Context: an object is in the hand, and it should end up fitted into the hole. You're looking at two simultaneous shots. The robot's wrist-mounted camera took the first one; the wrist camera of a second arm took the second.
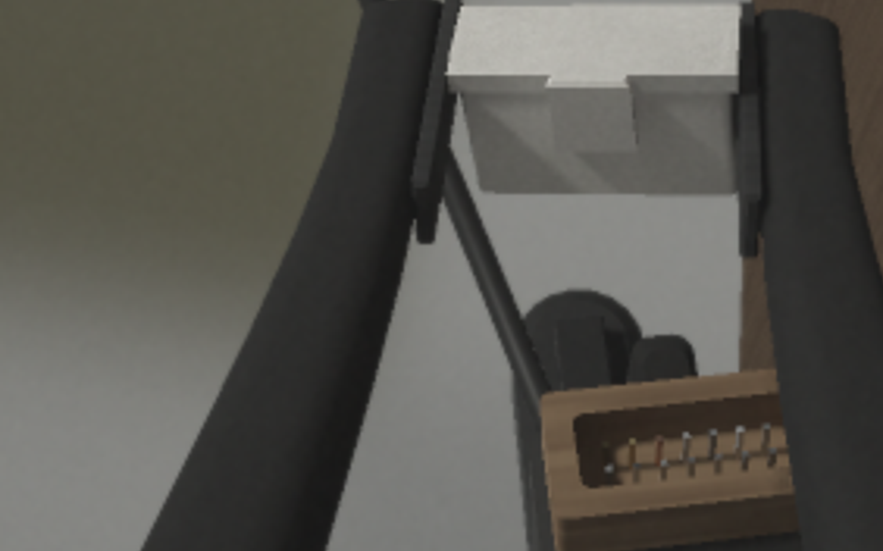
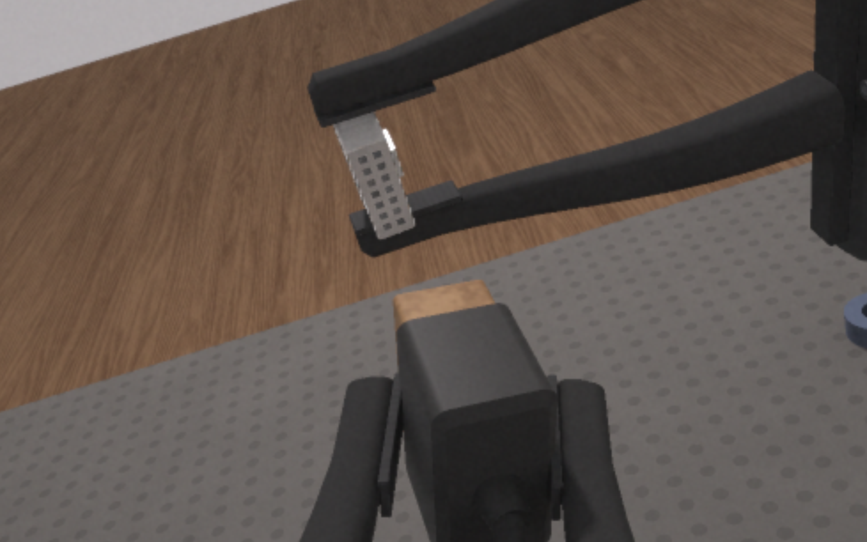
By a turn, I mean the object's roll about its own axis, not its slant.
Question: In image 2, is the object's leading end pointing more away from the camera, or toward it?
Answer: toward

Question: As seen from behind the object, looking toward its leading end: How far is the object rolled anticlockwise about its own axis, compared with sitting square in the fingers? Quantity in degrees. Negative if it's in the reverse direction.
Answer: -3

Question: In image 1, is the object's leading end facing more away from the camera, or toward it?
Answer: away

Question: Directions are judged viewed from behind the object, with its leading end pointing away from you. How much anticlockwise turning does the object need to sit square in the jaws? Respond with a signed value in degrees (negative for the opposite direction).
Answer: 3
